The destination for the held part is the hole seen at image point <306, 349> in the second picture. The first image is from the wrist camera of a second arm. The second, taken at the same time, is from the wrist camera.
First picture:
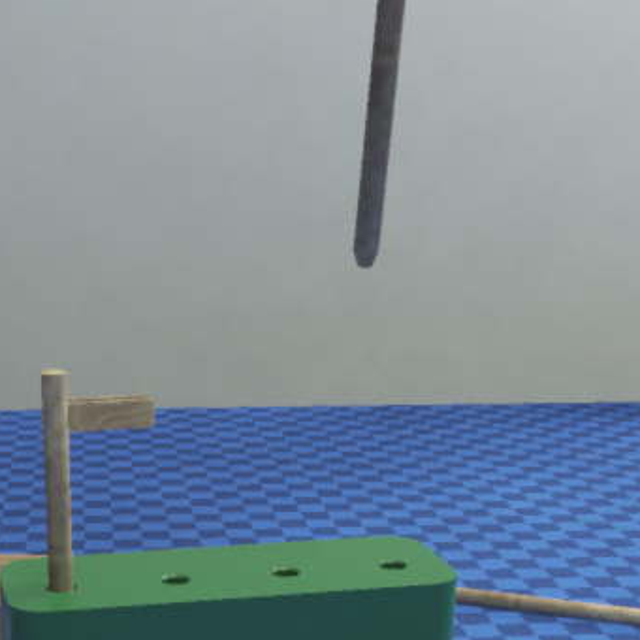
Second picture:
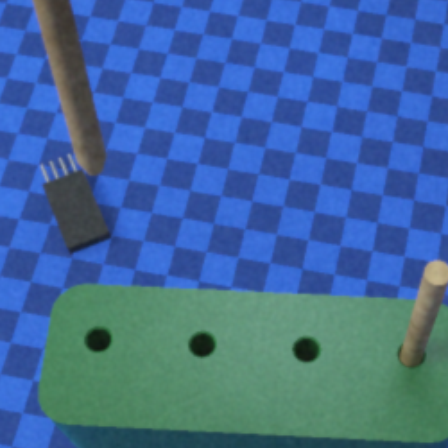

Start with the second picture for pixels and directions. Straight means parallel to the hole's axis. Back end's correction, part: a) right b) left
b
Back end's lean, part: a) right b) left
a
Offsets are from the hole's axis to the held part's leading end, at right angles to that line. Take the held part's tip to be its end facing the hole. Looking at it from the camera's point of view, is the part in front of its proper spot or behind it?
behind
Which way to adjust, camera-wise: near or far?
Near.
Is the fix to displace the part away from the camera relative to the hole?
No
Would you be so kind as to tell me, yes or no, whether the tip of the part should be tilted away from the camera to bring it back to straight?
Yes
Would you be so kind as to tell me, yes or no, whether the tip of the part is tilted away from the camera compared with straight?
No
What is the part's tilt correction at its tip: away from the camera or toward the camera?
The tip needs 11° away from the camera.
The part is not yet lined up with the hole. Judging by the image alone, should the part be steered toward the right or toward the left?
Toward the right
